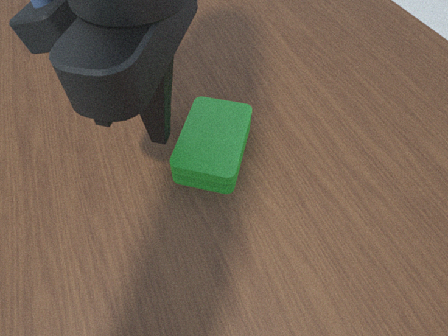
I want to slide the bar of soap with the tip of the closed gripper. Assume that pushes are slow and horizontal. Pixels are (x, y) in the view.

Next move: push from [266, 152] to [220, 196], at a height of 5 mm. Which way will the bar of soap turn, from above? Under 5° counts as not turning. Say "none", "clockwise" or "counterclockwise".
clockwise
